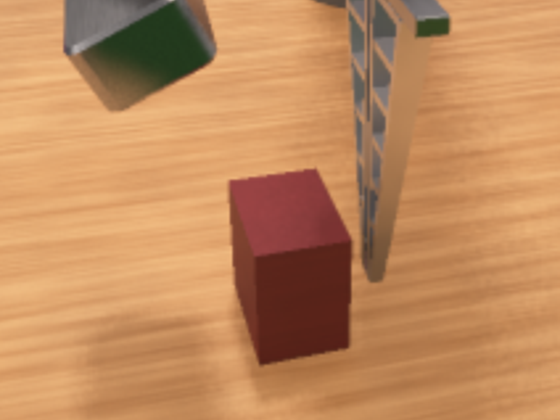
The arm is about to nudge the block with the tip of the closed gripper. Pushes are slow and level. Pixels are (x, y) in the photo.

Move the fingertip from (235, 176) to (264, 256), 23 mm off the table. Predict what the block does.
It slides, and turns counterclockwise by about 15° (seen from above).
